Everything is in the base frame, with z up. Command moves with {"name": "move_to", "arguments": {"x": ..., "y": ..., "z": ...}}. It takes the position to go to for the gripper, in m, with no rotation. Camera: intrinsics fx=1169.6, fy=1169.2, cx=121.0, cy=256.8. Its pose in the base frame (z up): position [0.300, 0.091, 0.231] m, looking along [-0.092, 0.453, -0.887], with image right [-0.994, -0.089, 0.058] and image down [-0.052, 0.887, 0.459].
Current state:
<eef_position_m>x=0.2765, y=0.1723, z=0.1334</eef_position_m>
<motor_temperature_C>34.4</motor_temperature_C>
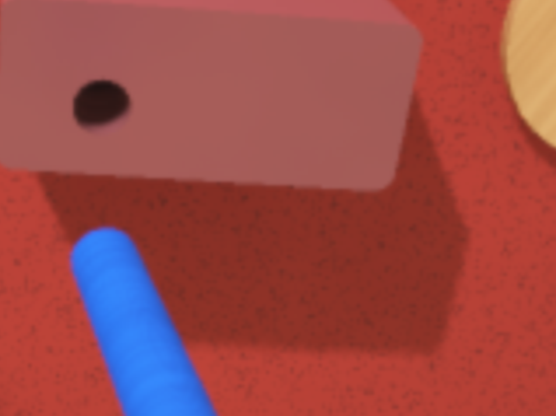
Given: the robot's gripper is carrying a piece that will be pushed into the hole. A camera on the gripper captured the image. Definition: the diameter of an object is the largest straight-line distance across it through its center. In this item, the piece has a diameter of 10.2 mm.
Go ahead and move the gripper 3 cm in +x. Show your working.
Now at x=0.2765, y=0.1723, z=0.1334
Move by x=0.0300, y=0.0000, z=0.0000
x: 0.2765 + 0.0300 = 0.3065
y: 0.1723 + 0.0000 = 0.1723
z: 0.1334 + 0.0000 = 0.1334
Final answer: {"name": "move_to", "arguments": {"x": 0.3065, "y": 0.1723, "z": 0.1334}}
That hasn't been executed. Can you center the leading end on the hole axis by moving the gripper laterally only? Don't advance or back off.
{"name": "move_to", "arguments": {"x": 0.2755, "y": 0.1642, "z": 0.1334}}
